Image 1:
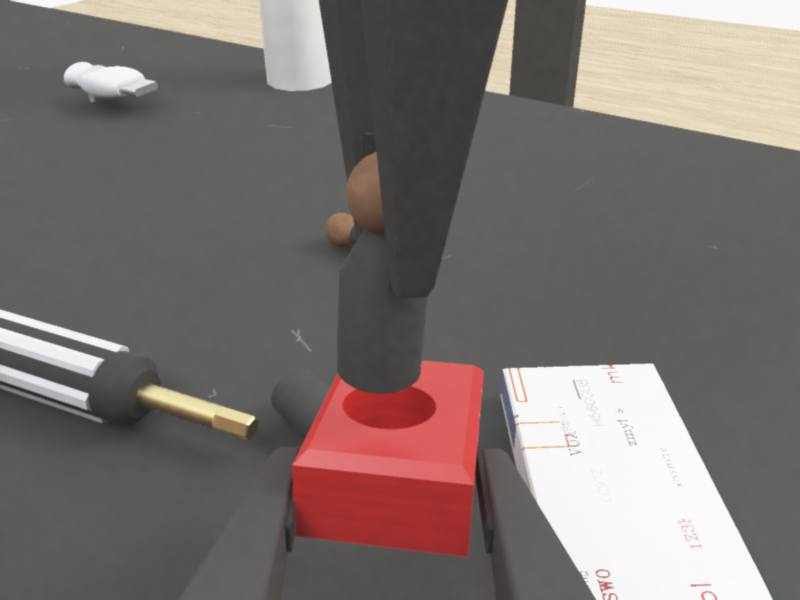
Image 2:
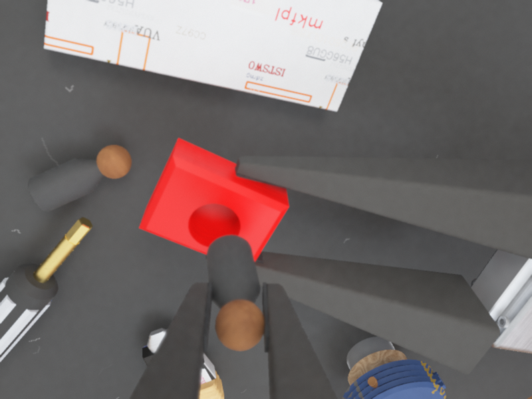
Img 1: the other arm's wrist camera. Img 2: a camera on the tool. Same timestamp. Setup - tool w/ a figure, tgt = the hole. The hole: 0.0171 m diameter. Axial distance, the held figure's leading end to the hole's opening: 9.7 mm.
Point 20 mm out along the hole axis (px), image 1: x=392, y=302
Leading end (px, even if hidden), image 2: x=229, y=253
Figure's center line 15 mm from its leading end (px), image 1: x=383, y=292
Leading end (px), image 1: x=378, y=371
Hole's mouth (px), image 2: x=214, y=226
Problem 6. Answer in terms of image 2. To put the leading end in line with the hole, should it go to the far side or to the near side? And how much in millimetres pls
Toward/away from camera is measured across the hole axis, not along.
Near side, 3.3 mm
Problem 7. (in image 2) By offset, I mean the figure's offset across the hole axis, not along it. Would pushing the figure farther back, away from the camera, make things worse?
Yes
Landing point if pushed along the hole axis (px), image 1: x=377, y=421
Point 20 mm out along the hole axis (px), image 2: x=210, y=263
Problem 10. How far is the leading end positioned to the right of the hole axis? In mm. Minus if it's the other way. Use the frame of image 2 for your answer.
5.4
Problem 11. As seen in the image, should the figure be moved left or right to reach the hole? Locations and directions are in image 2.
Left
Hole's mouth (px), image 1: x=389, y=404
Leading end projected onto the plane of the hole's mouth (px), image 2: x=230, y=235
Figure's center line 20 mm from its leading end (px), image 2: x=235, y=295
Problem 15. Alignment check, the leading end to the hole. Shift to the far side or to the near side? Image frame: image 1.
Far side
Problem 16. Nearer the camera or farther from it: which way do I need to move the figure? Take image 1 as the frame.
Farther from it.
